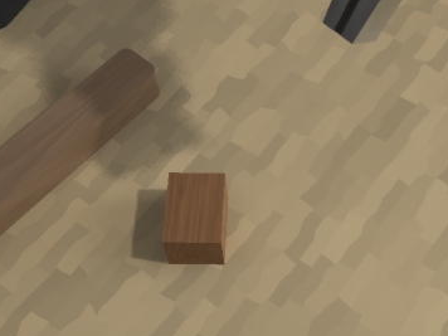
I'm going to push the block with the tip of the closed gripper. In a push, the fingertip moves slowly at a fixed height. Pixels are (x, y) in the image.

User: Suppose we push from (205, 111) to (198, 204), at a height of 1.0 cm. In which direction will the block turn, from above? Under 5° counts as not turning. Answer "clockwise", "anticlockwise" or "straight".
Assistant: straight
